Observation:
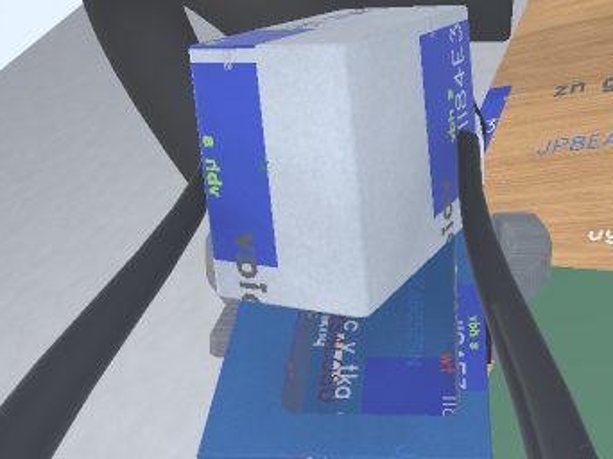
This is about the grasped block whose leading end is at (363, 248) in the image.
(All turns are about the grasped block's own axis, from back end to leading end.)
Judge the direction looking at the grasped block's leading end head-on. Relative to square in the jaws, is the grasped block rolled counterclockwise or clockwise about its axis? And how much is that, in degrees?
26° counterclockwise
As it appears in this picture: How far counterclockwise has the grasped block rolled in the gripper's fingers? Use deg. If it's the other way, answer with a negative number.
-26
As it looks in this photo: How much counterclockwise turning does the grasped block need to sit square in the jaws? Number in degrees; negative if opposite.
26
